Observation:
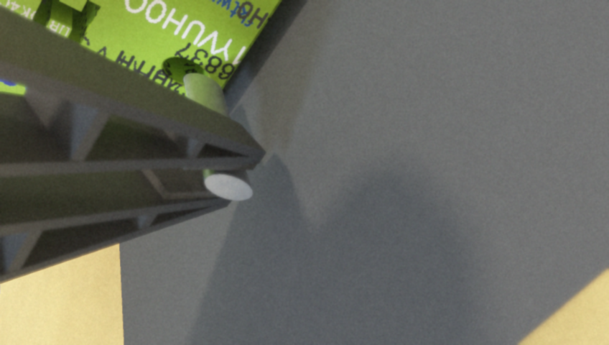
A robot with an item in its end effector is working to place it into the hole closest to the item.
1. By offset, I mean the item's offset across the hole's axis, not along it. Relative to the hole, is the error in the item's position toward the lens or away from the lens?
Away from the lens
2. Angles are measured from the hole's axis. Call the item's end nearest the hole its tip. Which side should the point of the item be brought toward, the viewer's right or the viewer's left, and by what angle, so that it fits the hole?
The viewer's left, 2°
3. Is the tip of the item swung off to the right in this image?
Yes.
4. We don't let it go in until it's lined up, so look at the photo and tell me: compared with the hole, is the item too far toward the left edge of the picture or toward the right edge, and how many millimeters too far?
Toward the right edge, 3.9 mm
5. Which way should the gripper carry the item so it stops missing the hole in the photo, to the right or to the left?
It should carry it to the left.
